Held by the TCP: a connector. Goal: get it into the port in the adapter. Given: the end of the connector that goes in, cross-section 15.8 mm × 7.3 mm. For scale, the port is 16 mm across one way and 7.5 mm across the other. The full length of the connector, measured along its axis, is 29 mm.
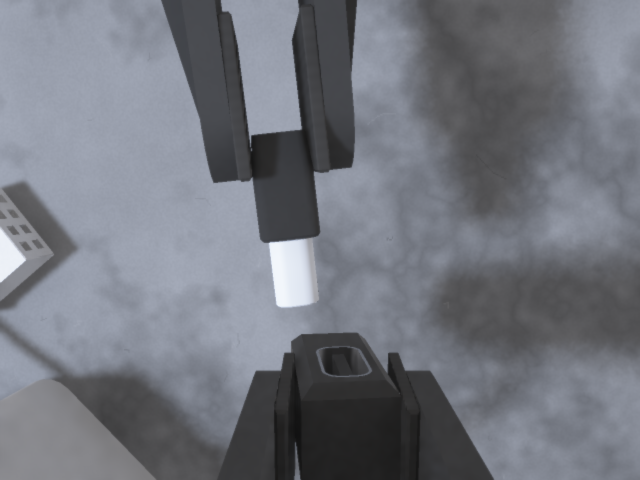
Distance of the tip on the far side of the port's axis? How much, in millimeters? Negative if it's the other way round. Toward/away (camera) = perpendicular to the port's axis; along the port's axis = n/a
+1.8
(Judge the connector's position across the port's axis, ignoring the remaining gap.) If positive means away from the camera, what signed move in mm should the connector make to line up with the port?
-1.8 mm
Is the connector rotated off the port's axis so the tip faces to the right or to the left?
Right
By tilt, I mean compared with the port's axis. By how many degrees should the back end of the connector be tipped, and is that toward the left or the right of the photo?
6°, toward the right.
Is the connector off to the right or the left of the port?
It's off to the left.
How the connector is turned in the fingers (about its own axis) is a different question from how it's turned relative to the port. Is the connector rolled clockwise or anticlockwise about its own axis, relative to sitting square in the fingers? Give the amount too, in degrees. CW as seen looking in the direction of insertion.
1° clockwise
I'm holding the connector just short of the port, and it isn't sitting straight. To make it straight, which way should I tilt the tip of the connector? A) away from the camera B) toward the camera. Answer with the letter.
B
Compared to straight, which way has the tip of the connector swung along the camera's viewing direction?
Away from the camera
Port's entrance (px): [342, 360]
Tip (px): [296, 295]
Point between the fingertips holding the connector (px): [282, 174]
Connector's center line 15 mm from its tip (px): [286, 212]
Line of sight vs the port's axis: 72°
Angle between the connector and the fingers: 0°
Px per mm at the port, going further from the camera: 1.8
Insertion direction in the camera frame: [0.01, 0.99, 0.11]
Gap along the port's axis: 11.5 mm
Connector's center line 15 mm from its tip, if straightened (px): [295, 212]
